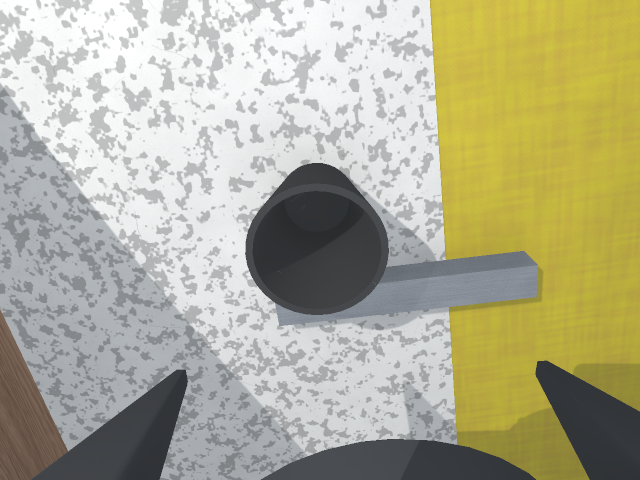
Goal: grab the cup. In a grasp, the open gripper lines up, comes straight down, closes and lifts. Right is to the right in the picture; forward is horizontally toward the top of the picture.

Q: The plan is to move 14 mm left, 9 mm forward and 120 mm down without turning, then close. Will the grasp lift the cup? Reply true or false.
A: true

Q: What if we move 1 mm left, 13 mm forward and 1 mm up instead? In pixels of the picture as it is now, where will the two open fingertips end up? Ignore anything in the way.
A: [177, 335] and [542, 326]

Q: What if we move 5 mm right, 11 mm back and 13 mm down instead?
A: [216, 377] and [527, 369]

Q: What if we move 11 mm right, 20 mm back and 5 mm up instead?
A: [227, 445] and [568, 437]
